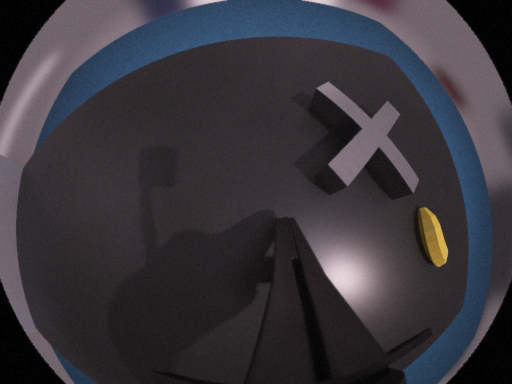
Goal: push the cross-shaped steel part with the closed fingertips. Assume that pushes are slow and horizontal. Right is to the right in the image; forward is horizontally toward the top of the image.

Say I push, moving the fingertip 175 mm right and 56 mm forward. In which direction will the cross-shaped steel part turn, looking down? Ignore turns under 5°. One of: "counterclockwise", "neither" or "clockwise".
counterclockwise
